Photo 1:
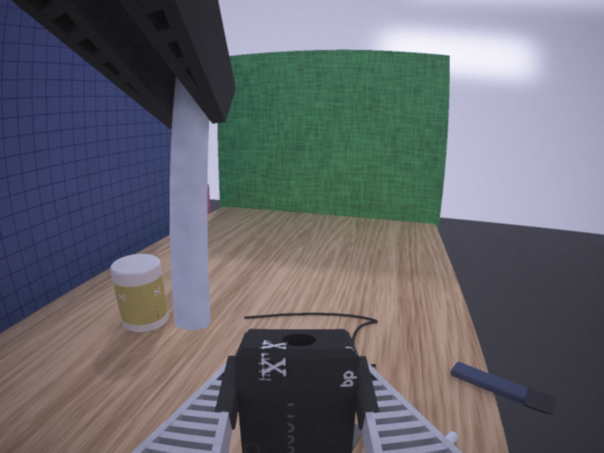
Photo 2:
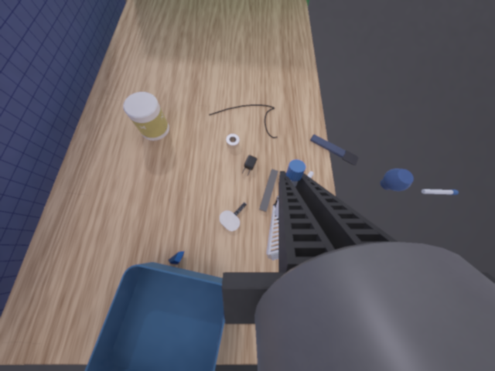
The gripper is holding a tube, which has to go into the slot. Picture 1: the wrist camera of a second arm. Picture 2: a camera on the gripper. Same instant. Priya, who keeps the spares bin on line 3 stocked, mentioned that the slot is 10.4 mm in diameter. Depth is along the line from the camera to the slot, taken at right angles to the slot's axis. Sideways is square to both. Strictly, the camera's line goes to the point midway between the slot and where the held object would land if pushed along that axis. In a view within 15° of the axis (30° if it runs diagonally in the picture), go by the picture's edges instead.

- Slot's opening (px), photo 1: (298, 339)
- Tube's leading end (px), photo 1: (192, 324)
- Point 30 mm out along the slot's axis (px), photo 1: (299, 240)
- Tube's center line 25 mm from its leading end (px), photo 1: (188, 228)
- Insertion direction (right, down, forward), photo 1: [0.00, 1.00, 0.05]
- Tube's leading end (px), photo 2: (278, 213)
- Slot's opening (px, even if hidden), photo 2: (295, 199)
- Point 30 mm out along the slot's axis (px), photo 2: (302, 186)
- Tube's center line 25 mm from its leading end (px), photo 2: (283, 202)
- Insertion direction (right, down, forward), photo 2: [0.00, 0.56, 0.83]
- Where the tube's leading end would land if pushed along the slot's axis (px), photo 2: (277, 216)
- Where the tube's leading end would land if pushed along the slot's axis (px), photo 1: (195, 356)
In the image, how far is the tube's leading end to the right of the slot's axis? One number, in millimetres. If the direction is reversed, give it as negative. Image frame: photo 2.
-10.4
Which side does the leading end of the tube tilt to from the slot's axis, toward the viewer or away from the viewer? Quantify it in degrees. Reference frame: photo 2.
0°
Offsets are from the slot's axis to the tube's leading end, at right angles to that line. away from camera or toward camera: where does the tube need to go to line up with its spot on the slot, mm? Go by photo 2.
away from camera, 29.5 mm
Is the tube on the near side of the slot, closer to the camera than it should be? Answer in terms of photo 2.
Yes
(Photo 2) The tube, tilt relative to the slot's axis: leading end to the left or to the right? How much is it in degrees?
0°
